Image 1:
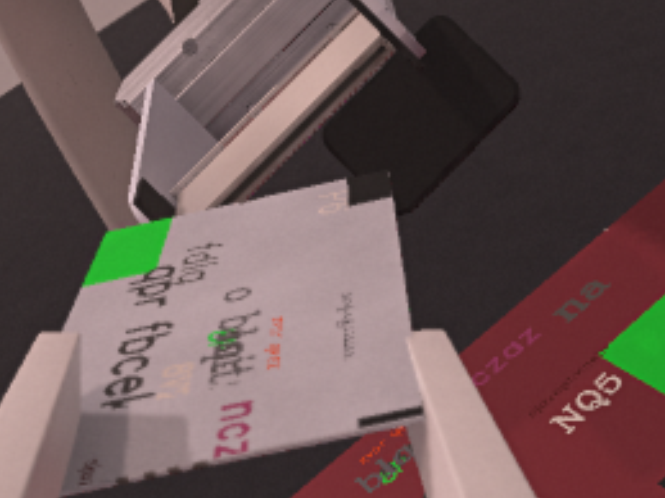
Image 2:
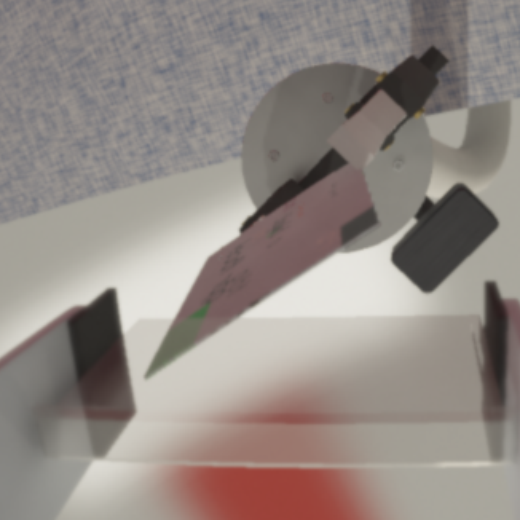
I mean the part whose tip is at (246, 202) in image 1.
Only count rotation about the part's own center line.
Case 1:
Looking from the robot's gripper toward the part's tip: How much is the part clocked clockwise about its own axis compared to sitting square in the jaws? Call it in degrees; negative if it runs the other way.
-14

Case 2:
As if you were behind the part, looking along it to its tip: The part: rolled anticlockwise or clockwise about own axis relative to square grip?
anticlockwise

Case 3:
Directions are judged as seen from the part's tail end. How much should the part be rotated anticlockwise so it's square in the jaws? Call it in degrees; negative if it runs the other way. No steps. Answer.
-14
